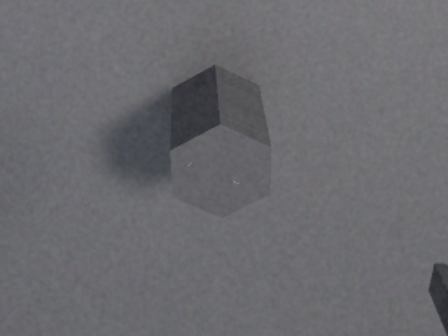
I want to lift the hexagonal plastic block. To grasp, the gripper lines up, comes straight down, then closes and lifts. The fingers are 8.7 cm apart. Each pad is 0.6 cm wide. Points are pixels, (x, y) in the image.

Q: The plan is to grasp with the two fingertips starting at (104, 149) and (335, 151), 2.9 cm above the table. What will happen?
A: It's held firmly, and lifts cleanly.
